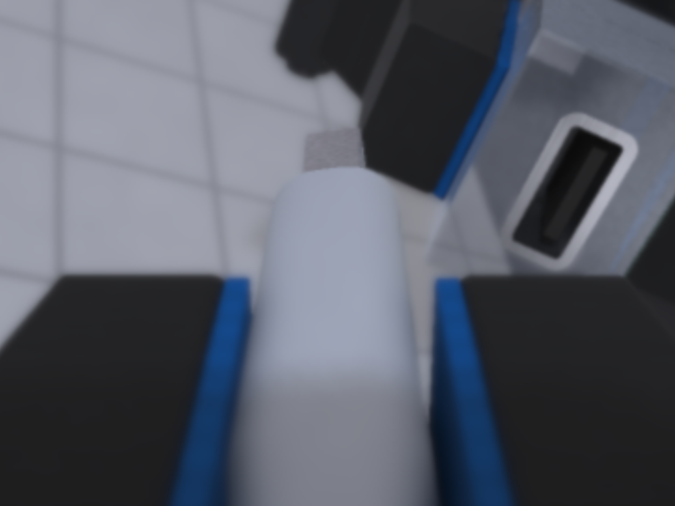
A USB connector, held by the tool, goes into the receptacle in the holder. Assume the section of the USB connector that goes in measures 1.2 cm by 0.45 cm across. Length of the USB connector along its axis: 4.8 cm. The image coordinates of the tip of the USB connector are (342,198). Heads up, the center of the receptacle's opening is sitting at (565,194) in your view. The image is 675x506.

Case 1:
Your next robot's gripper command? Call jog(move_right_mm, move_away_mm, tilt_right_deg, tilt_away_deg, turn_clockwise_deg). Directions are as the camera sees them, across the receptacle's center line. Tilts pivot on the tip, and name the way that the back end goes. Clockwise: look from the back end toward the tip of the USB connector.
jog(18.4, 0.1, -11, 4, 29)

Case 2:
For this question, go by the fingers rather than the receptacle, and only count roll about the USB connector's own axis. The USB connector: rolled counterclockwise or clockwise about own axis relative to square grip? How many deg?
8° counterclockwise
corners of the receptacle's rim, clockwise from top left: (573,123), (625,147), (558,261), (509,239)
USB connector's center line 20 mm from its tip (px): (341,314)
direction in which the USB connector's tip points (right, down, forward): [0.01, -0.43, 0.90]
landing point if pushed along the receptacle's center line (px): (365,149)
